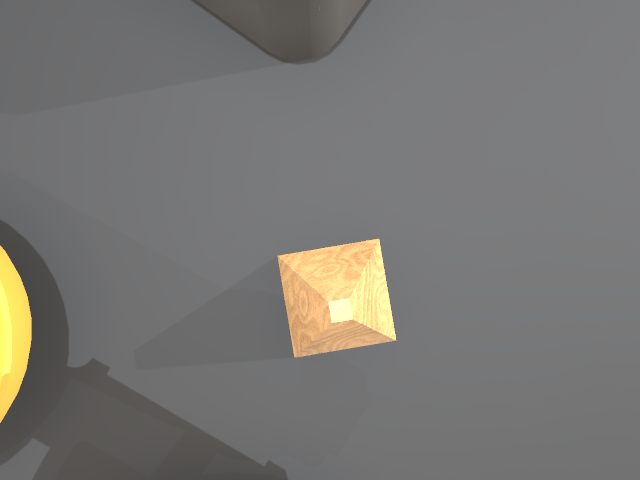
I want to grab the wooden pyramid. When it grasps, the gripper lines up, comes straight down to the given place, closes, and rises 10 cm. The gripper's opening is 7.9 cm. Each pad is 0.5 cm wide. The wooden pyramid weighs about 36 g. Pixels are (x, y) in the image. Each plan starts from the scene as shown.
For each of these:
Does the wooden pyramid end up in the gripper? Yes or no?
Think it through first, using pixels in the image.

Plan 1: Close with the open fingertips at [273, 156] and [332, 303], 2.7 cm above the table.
Way in: a finger hits the wooden pyramid at [338, 311].
Answer: No

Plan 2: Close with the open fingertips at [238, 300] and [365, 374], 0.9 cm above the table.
Way in: clear.
The fingers overlap it by 1.2 cm from their tips.
They meet a corner or a slope.
That's too steep for friction to hold.
Answer: No
